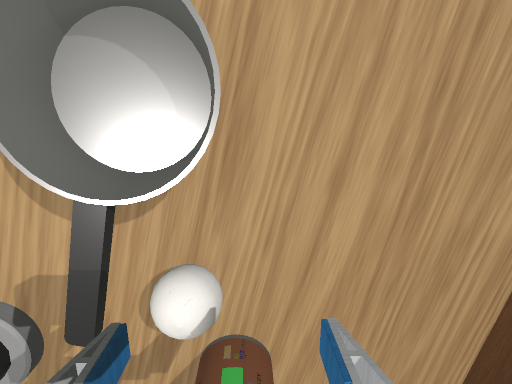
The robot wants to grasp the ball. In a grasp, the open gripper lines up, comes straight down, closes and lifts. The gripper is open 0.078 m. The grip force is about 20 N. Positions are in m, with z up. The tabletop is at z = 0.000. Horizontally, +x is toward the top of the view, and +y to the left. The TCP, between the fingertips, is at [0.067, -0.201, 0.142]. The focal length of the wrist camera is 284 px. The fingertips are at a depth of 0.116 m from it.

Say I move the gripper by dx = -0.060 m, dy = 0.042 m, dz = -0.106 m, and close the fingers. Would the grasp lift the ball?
Yes.

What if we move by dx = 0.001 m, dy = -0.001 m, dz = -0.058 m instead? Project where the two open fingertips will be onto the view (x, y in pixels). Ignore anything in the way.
[169, 265] and [297, 263]

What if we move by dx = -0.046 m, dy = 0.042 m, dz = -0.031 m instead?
[83, 369] and [226, 365]
